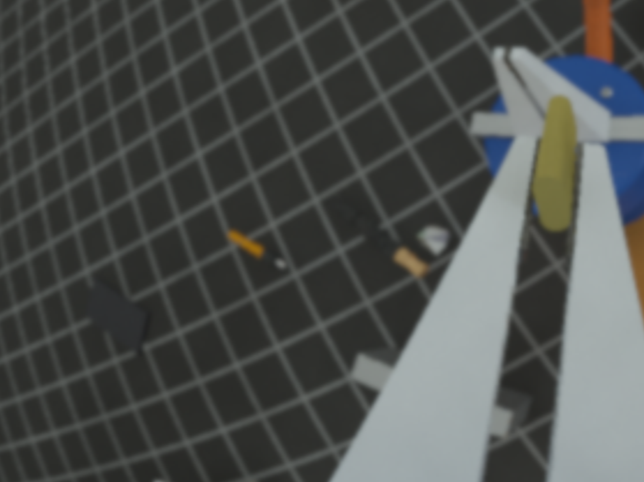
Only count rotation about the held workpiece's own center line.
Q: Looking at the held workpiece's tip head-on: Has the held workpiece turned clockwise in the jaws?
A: Yes
